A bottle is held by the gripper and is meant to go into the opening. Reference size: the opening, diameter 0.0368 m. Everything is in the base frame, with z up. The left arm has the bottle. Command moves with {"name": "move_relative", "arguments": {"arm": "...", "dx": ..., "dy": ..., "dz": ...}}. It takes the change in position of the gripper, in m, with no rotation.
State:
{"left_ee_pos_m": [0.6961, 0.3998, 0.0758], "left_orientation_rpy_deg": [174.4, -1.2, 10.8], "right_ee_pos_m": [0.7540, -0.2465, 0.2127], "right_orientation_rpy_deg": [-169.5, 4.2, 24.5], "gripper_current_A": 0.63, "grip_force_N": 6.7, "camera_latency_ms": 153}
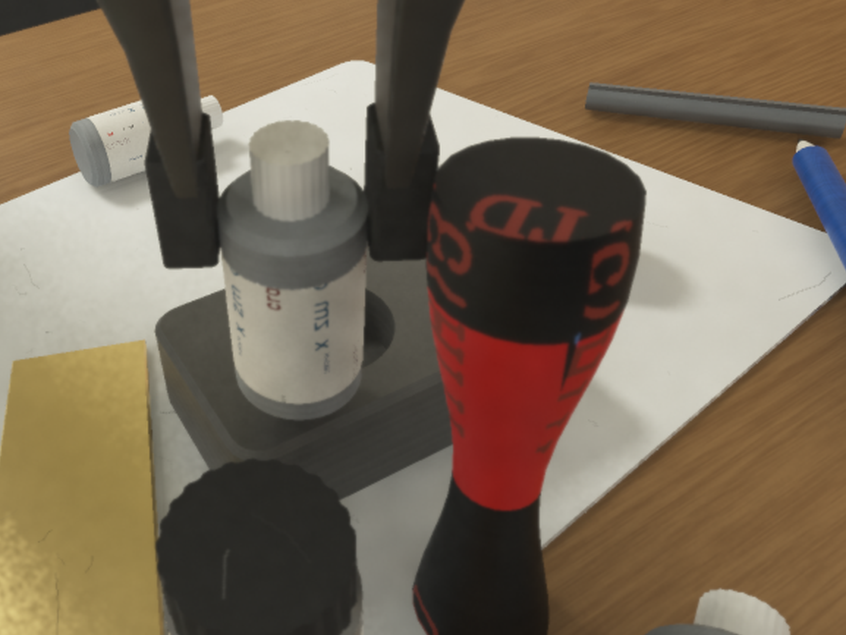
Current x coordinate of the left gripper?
0.6961
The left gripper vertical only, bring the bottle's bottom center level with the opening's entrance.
{"name": "move_relative", "arguments": {"arm": "left", "dx": 0.0000, "dy": 0.0000, "dz": -0.0093}}
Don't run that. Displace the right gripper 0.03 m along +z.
{"name": "move_relative", "arguments": {"arm": "right", "dx": 0.0000, "dy": 0.0000, "dz": 0.0300}}
